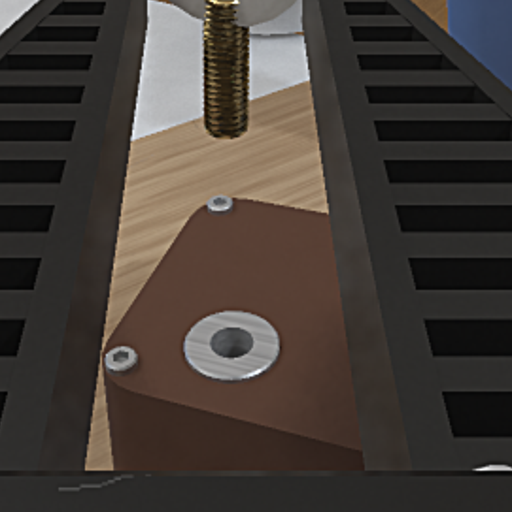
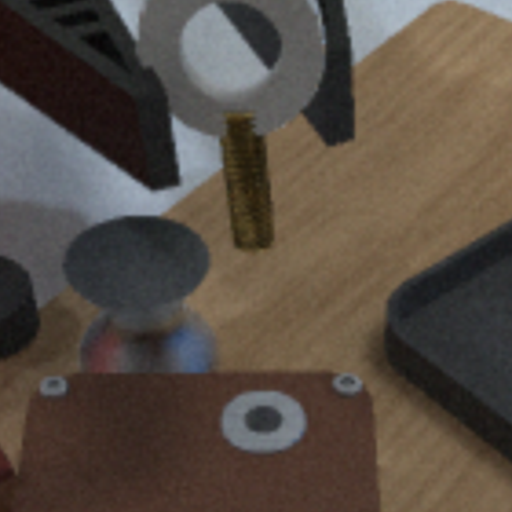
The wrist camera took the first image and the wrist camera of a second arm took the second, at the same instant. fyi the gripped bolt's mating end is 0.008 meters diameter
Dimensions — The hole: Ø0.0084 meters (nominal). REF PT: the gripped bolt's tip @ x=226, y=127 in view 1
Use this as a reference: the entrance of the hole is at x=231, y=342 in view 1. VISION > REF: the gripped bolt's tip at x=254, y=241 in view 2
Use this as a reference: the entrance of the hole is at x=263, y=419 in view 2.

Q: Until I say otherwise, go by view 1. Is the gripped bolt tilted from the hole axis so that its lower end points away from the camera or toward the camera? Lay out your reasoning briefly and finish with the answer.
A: If it were straight, the gripped bolt would be seen about 60° from end-on
It's seen about 56° from end-on
Its top leans 60 - 56 = 4° toward the camera, so its lower end points away from the camera
=> Away
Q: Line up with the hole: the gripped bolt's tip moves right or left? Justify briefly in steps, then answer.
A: Lower end at x=226, y=127, hole at x=231, y=342
Gap along the axis ≈ 46.6 mm
Pushed straight in, it lands at x=235, y=338
Its miss has a component of 3.7 px right
Scale that way ≈ 5.21 px/mm
Offset = 3.7 / 5.21 = 0.7 mm
=> Left
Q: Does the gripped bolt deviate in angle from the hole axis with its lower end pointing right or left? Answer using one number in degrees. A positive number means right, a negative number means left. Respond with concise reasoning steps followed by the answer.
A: Lower end at x=226, y=127
20 mm back along its center line: x=226, y=27
If it were straight, that would be at x=221, y=23
The difference has a component of 4.4 px right
At about 5.99 px/mm, that's 4.4 / 5.99 = 0.7 mm
Its top leans asin(0.7 / 20) = 2° that way, so its lower end points left
=> -2
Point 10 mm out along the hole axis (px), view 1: x=229, y=300
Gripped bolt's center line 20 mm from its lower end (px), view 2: x=242, y=140
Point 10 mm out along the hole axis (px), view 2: x=261, y=384
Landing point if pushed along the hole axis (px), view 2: x=262, y=423
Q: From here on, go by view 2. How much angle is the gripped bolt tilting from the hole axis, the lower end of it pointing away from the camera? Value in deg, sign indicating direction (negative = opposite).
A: -3
